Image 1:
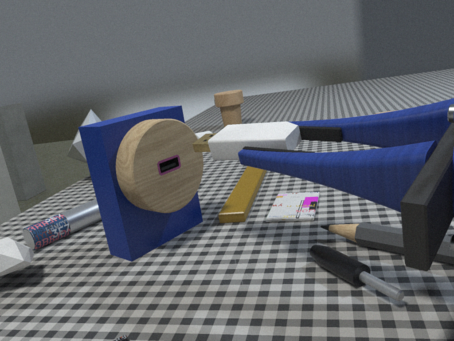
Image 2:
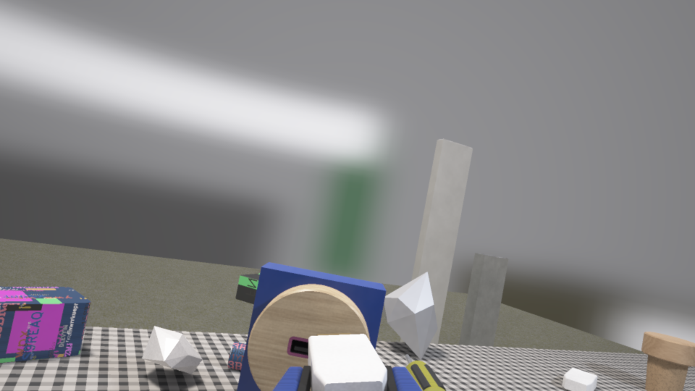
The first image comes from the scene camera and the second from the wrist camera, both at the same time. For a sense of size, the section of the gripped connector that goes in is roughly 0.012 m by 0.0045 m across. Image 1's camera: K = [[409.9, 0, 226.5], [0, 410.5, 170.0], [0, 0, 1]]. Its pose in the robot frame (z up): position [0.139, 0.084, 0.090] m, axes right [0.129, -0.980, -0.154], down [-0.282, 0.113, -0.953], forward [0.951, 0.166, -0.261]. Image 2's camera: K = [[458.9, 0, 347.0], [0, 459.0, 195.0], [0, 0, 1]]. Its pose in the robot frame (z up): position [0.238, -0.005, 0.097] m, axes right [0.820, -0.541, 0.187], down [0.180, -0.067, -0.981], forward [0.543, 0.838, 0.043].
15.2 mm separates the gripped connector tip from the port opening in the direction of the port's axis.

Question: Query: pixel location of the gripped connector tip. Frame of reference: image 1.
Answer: [200, 142]

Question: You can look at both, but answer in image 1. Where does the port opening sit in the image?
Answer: [169, 164]

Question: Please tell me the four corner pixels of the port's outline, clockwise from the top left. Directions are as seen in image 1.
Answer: [158, 163], [177, 156], [179, 166], [160, 173]

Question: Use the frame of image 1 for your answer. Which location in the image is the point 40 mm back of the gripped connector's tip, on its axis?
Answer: [273, 140]

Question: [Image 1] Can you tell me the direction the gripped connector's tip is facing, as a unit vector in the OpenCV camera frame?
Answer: [-0.82, -0.01, 0.57]

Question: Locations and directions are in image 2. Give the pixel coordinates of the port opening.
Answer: [307, 348]

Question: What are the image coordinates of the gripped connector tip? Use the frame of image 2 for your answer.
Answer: [333, 339]

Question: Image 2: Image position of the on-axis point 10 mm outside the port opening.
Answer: [304, 356]

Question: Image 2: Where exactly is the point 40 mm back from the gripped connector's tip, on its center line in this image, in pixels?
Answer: [348, 383]

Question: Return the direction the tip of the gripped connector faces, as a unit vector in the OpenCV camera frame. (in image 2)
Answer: [-0.13, 0.03, 0.99]

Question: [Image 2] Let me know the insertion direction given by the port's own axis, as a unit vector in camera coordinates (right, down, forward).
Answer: [-0.01, 0.04, 1.00]

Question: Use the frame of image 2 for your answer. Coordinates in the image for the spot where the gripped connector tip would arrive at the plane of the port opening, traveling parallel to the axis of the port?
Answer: [334, 329]

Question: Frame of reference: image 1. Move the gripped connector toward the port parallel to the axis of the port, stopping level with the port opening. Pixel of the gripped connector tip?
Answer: [179, 142]

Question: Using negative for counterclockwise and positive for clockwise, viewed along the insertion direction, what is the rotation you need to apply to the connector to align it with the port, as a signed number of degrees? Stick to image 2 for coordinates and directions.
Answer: +10.8°

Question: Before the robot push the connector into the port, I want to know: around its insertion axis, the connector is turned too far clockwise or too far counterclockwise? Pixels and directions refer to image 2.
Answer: Too far counterclockwise

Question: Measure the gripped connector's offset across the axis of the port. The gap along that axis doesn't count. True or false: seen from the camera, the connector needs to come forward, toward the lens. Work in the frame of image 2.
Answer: False

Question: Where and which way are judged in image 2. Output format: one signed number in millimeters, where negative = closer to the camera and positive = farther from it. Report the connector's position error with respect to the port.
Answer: -9.2

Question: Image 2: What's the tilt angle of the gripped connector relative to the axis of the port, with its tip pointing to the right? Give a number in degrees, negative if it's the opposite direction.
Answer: -6.9

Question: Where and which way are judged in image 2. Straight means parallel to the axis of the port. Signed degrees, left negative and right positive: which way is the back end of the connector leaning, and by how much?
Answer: +6.9°

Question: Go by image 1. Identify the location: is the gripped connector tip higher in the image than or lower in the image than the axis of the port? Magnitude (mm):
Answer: higher, 11.5 mm

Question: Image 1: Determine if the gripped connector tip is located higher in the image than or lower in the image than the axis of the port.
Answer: higher
